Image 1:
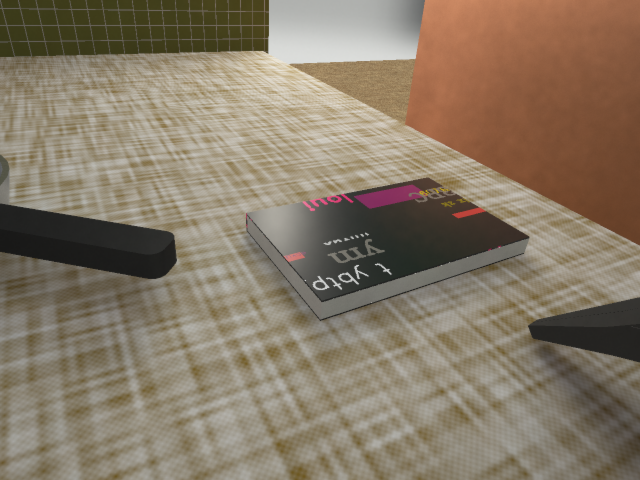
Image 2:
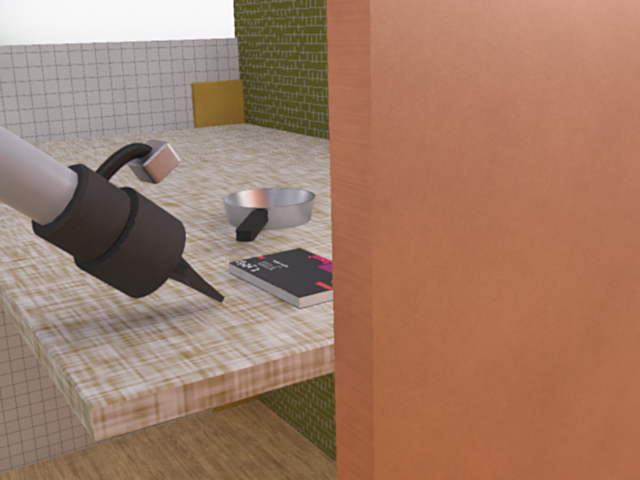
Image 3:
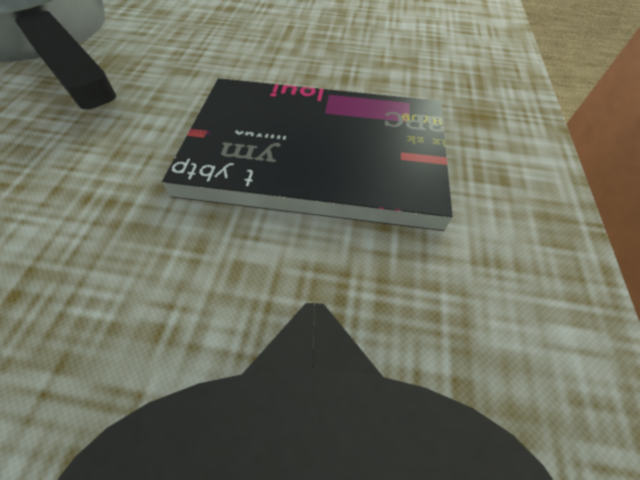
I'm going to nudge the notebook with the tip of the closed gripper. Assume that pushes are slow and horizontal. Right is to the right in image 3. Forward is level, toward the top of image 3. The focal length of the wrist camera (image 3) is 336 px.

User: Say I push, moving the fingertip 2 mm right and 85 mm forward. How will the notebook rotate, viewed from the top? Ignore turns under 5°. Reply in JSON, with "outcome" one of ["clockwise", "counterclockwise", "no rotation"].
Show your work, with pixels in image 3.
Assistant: The push goes from (314, 308) to (318, 167).
In image 3, it goes mostly up.
The center of mass is at (316, 145).
The push's line passes through the center of mass.
Pushing up, through the center of mass, slides it with almost no turn.
Answer: {"outcome": "no rotation"}
